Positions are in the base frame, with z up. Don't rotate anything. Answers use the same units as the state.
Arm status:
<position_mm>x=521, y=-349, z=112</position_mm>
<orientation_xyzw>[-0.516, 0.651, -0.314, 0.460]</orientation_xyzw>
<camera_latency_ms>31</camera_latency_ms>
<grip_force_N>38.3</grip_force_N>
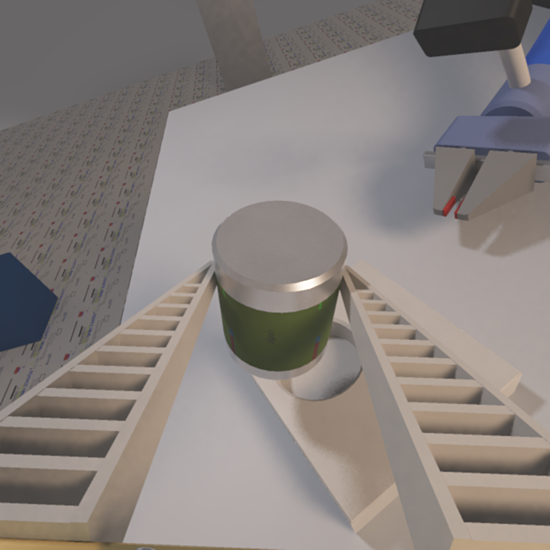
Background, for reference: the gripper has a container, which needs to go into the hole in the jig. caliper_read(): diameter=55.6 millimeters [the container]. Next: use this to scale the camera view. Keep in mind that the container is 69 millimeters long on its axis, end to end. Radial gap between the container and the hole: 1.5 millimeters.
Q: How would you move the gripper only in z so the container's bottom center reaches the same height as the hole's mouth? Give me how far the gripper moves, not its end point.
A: x=0, y=0, z=-47
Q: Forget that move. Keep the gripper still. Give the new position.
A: x=521, y=-349, z=112
